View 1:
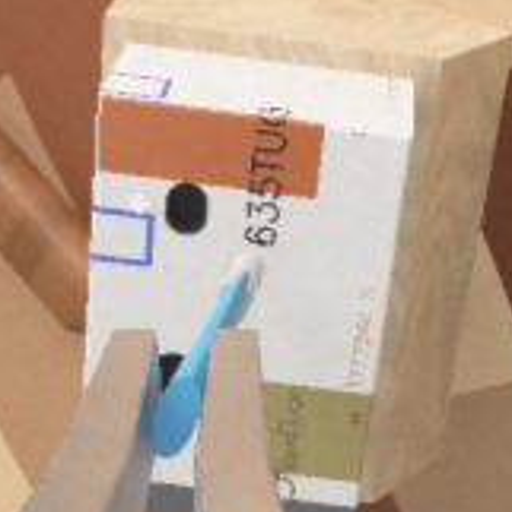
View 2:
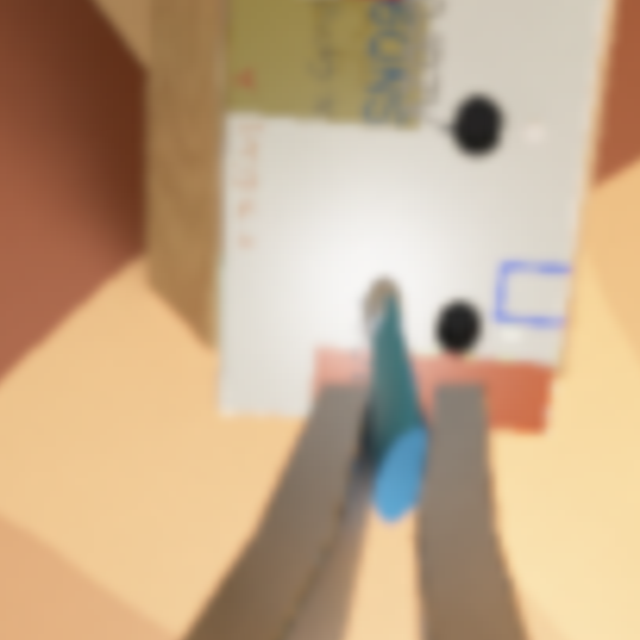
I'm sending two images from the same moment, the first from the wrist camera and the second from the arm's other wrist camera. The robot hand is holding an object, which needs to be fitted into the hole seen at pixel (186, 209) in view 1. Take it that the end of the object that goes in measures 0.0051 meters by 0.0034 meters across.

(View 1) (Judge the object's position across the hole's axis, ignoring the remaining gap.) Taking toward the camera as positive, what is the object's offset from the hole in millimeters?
-3.4 mm
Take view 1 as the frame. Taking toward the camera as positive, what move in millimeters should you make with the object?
3.4 mm
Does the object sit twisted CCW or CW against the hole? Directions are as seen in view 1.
It sits twisted 13° CW.
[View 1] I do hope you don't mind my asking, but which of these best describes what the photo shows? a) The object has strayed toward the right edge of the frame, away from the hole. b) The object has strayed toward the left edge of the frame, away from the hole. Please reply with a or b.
a
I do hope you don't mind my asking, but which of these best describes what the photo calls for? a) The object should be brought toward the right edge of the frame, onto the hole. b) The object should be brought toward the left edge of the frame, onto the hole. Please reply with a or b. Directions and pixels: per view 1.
b
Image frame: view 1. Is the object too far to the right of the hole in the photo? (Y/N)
Y
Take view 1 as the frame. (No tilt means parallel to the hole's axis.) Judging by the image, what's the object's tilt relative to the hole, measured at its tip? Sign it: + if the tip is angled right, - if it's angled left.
6°
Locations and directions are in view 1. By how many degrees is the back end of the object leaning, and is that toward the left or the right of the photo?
6°, toward the left.
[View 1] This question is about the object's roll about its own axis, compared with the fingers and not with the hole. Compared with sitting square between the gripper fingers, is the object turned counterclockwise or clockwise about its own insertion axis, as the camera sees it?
Clockwise
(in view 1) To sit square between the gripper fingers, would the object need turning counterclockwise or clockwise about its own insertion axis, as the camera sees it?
Counterclockwise
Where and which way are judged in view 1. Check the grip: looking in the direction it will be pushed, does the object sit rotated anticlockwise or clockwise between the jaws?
It sits rotated clockwise between the jaws.
